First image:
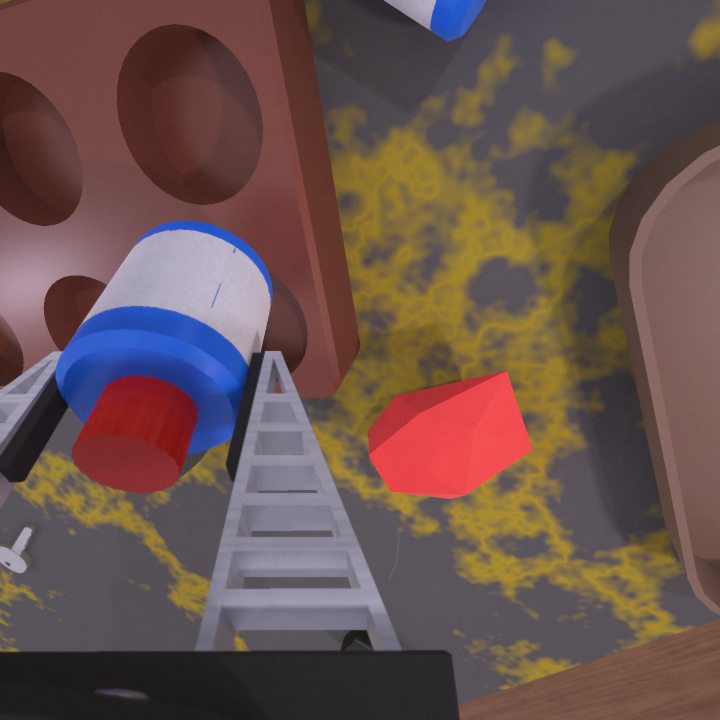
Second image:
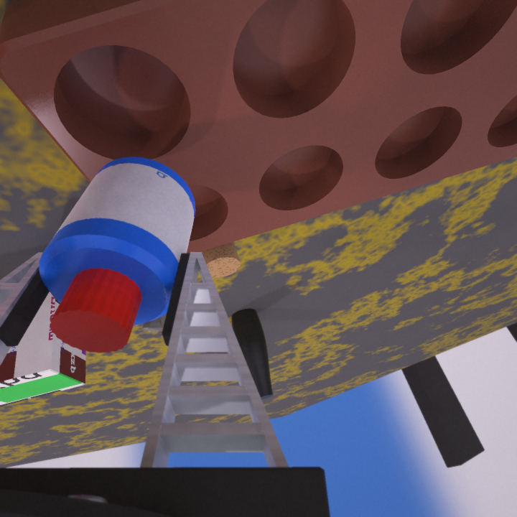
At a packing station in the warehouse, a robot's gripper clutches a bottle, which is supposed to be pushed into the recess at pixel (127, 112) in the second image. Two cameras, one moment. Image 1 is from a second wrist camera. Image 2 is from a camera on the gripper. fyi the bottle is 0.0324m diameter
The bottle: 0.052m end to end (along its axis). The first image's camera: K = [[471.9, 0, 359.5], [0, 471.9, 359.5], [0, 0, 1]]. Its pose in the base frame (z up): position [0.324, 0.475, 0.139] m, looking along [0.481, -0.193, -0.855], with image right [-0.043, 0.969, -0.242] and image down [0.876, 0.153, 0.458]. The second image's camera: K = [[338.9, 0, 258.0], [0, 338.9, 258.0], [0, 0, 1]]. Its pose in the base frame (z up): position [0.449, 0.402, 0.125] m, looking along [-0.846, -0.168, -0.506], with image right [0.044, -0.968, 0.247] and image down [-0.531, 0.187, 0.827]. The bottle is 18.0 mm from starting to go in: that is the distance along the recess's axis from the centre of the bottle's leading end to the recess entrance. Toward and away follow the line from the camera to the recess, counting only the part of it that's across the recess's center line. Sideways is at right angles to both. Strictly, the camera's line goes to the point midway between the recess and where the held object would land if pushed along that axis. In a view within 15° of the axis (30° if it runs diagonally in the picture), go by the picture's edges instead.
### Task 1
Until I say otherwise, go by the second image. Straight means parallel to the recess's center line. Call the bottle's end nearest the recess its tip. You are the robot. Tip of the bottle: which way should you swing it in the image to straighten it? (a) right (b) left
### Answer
b
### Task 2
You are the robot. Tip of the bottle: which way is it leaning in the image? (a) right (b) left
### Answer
a
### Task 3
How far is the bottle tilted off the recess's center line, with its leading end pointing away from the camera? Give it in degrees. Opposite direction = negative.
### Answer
12.3
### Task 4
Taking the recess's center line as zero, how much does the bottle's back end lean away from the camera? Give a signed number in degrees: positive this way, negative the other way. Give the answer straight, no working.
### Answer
-12.3
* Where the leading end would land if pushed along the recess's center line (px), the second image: [142, 162]
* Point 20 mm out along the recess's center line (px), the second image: [130, 156]
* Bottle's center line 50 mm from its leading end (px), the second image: [92, 326]
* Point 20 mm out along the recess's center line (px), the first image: [209, 357]
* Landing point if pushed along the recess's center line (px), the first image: [239, 259]
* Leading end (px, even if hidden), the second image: [146, 199]
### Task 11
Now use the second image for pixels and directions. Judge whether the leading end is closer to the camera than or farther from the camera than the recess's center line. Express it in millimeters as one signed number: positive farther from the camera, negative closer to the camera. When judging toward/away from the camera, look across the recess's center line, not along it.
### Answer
19.6
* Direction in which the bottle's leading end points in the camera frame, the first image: [0.00, -0.69, 0.73]
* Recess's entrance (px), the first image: [244, 326]
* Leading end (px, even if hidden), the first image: [204, 280]
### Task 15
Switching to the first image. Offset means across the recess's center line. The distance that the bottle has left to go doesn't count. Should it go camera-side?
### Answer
No.
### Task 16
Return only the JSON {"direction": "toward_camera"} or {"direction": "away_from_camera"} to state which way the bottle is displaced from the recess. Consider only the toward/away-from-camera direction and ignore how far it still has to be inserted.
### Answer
{"direction": "toward_camera"}
